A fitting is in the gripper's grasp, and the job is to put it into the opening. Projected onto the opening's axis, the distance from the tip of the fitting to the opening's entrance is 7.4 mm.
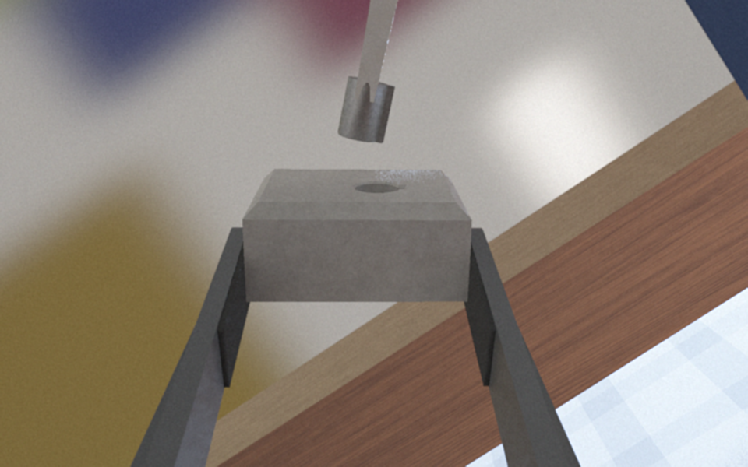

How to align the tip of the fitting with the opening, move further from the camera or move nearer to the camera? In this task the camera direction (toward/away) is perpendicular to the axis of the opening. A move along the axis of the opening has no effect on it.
nearer
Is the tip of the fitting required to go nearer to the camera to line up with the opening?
yes
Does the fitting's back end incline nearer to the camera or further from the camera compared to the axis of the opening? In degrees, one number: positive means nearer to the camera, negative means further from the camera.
-1
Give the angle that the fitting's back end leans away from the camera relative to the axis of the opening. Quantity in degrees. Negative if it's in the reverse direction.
1
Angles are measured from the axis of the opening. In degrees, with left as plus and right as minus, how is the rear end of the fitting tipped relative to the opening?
-11°
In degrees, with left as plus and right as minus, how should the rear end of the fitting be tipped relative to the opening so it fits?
+11°
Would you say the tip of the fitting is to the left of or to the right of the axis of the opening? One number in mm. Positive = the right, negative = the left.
-3.4
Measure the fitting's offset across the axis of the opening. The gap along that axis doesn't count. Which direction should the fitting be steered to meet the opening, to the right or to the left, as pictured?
It should be steered to the right.
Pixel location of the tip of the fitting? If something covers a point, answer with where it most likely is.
(357, 137)
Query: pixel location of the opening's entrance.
(376, 186)
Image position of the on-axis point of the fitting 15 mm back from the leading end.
(374, 49)
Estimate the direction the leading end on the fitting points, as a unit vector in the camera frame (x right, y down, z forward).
[-0.20, 0.94, 0.29]
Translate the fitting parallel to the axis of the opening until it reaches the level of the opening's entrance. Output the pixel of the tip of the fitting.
(357, 179)
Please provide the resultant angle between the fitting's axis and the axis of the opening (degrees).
11
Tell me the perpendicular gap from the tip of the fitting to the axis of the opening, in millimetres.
6.3
